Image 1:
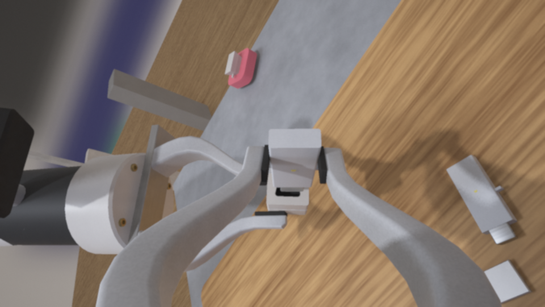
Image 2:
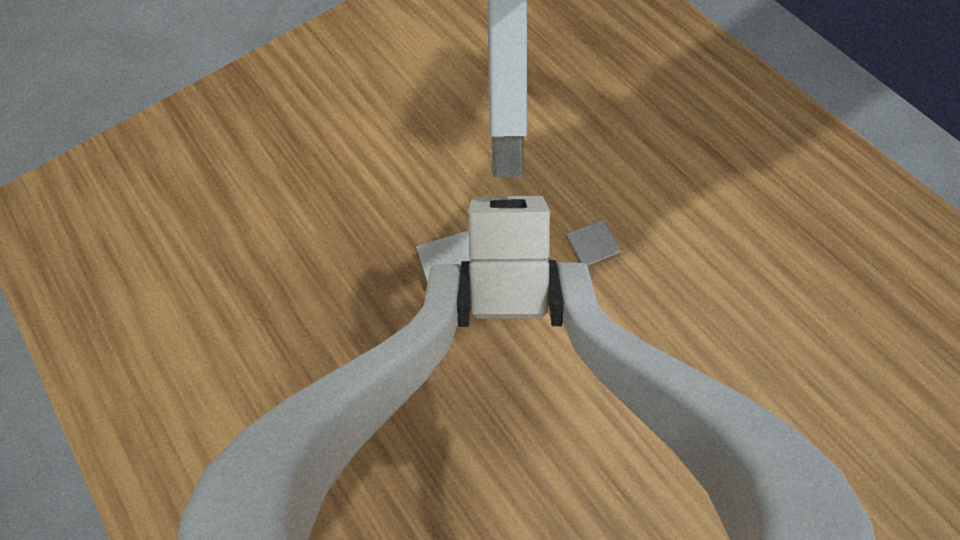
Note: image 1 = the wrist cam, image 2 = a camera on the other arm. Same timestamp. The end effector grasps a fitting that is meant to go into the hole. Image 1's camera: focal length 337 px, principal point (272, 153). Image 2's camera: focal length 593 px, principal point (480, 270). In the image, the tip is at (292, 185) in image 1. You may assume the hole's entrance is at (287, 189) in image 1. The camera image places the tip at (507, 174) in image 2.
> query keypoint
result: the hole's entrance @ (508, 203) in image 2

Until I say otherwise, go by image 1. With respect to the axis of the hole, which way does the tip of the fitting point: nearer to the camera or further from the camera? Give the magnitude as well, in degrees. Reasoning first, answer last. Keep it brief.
Tip at (292, 185)
50 mm back along its center line: (294, 145)
If it were straight, that would be at (294, 145)
The difference has a component of 0.0 px nearer to the camera
At about 2.41 px/mm, that's 0.0 / 2.41 = 0.0 mm
Its rear end leans asin(0.0 / 50) = 0° that way
So: 0°
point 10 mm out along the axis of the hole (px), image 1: (287, 183)
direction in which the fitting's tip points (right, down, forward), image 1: [0.04, 0.39, 0.92]
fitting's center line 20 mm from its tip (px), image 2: (506, 81)
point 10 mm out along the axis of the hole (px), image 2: (507, 158)
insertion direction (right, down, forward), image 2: [0.02, 0.96, 0.27]
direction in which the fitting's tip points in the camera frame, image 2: [0.02, 0.96, 0.27]
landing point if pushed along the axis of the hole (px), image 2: (507, 202)
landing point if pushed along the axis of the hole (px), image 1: (291, 189)
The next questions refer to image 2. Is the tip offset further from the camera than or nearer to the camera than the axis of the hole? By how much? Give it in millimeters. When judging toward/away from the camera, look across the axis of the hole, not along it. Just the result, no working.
2.1 mm further
